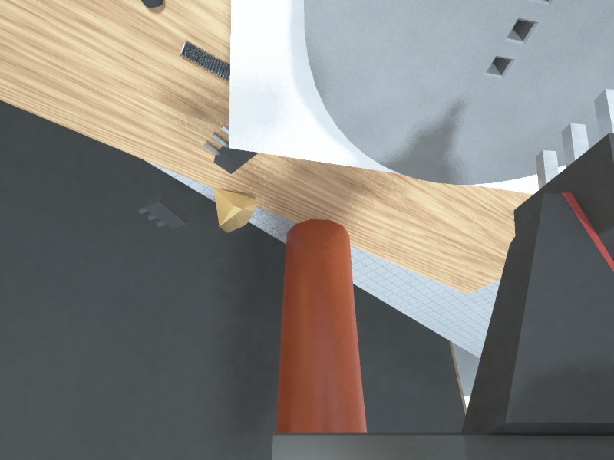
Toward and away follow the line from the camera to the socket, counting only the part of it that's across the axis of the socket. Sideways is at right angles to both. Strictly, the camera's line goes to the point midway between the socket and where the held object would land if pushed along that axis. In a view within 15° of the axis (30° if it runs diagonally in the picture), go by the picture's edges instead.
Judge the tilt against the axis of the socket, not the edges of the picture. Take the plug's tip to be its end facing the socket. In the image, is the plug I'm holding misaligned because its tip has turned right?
Yes
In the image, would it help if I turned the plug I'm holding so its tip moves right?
No
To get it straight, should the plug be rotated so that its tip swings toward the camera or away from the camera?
Away from the camera
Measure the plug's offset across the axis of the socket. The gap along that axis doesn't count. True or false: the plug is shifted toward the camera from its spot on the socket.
False
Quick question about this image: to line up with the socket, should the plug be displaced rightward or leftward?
It should be displaced rightward.
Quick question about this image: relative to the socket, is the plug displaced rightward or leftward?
It's displaced leftward.
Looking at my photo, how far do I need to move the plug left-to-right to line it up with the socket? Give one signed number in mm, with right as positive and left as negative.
+2.6 mm
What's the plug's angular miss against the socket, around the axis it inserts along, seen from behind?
11 degrees counterclockwise
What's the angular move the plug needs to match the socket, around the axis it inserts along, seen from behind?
11 degrees clockwise
